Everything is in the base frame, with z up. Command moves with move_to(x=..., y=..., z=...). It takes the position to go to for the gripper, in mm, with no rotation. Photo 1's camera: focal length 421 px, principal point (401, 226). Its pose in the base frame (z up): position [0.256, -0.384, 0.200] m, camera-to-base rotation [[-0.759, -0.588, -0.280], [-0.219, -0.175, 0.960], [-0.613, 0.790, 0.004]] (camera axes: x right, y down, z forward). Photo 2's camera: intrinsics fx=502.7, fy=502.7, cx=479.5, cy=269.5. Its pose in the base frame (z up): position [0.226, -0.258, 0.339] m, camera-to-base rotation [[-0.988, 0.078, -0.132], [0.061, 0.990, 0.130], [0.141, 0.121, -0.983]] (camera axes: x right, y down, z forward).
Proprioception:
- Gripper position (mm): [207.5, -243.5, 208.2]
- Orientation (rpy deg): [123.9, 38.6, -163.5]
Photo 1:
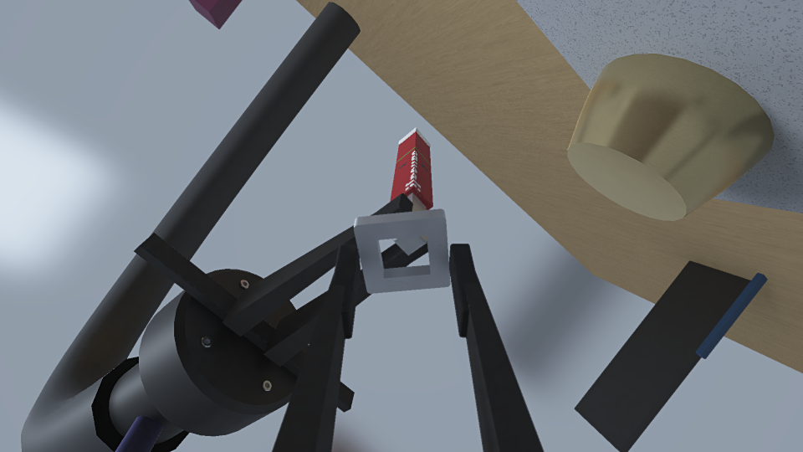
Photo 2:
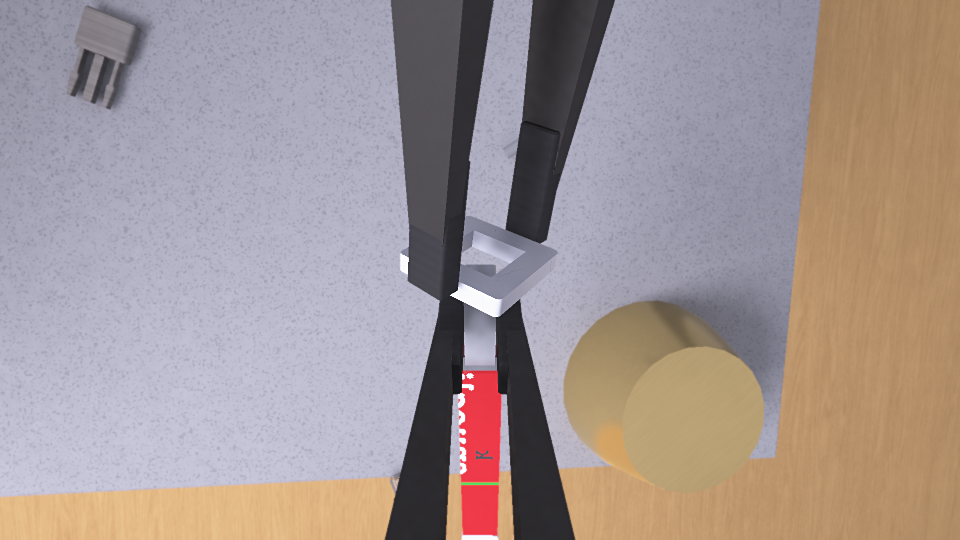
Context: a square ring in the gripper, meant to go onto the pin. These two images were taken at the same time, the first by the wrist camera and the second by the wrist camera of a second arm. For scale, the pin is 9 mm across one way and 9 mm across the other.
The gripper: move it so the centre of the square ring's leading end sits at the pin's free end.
move_to(x=207.1, y=-242.5, z=205.1)

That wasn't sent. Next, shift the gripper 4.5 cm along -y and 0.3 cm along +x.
move_to(x=210.5, y=-288.5, z=208.2)
